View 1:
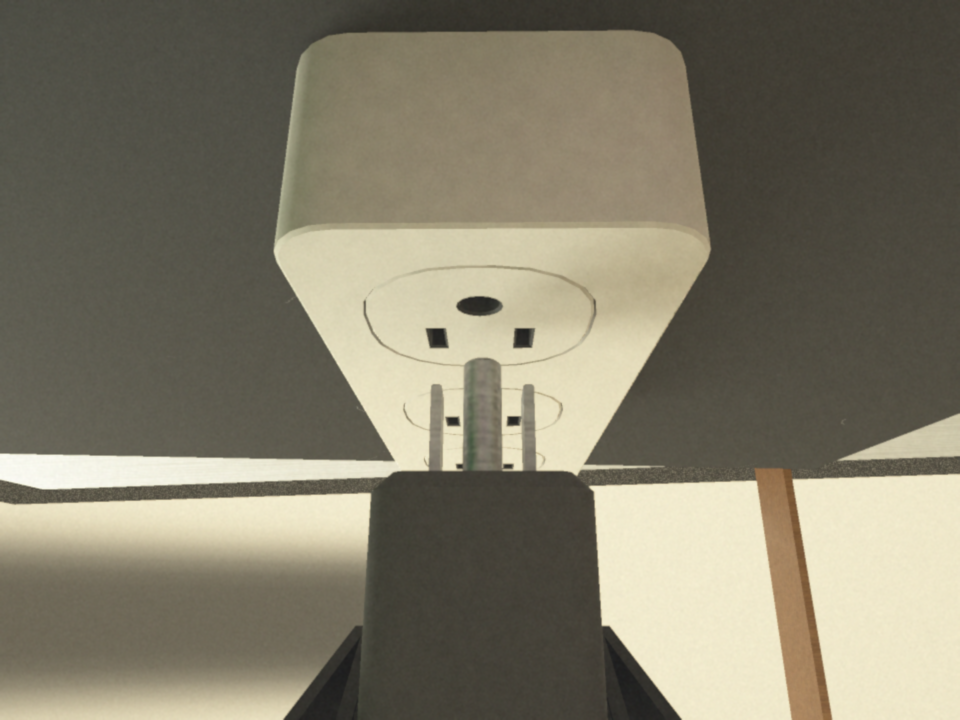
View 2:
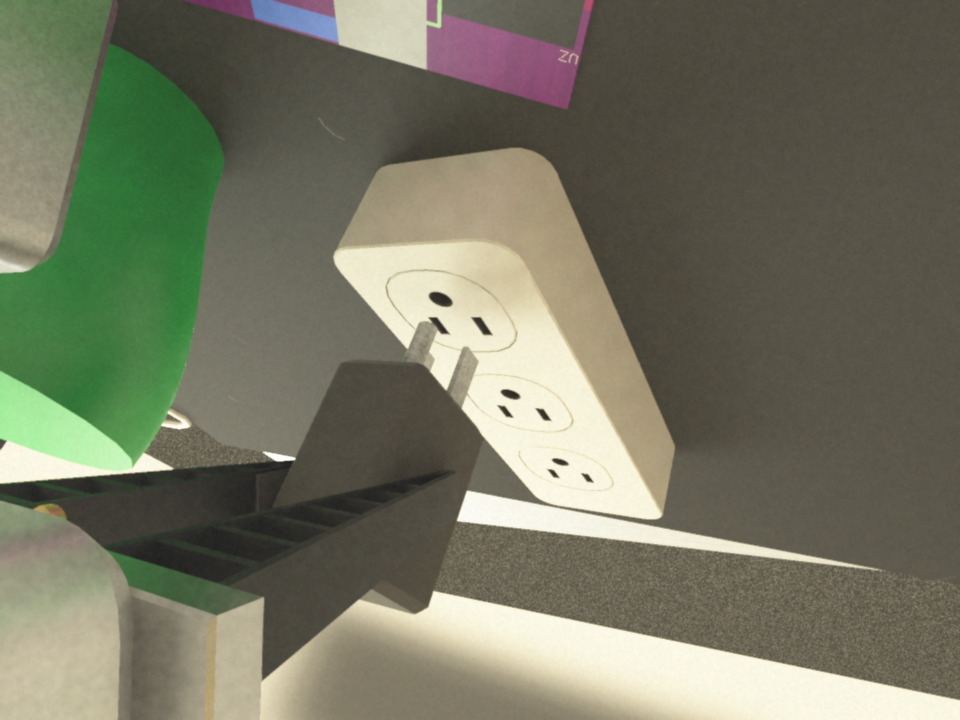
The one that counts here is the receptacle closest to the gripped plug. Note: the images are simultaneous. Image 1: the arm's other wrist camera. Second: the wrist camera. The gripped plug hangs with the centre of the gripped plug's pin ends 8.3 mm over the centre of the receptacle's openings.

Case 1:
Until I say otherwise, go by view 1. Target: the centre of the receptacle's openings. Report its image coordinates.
(480, 324)
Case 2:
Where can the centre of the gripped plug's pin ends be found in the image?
(482, 378)
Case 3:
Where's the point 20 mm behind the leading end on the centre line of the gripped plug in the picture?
(482, 530)
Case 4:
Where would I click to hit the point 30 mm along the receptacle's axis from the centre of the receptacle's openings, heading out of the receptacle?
(479, 544)
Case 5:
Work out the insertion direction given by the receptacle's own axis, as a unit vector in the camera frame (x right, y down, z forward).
[0.00, -0.93, 0.36]
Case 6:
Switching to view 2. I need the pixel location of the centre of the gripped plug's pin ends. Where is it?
(439, 339)
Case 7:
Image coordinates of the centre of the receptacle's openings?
(451, 314)
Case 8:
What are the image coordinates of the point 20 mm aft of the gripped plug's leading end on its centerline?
(410, 413)
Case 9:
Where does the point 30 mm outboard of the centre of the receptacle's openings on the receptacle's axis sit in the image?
(408, 421)
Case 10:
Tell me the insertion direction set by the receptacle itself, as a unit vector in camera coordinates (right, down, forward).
[0.30, -0.84, 0.46]
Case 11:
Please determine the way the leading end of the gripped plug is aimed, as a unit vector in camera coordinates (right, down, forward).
[0.30, -0.84, 0.46]
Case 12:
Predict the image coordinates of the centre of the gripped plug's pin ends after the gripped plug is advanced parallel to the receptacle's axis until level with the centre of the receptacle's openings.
(451, 311)
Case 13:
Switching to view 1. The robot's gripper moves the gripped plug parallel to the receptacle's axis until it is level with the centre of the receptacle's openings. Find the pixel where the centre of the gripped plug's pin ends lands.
(482, 321)
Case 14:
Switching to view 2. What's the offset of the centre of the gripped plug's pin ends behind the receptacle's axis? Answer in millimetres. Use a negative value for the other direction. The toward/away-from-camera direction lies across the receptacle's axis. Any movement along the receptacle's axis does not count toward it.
-0.9
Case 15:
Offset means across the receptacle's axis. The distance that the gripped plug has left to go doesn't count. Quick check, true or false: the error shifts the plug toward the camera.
True
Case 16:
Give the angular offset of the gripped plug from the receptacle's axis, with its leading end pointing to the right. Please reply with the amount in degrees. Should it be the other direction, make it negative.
0.0
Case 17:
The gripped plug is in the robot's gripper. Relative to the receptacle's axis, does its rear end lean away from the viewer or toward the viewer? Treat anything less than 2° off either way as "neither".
neither
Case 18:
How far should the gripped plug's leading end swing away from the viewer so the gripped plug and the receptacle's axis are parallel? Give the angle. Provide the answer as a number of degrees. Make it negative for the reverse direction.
0.0
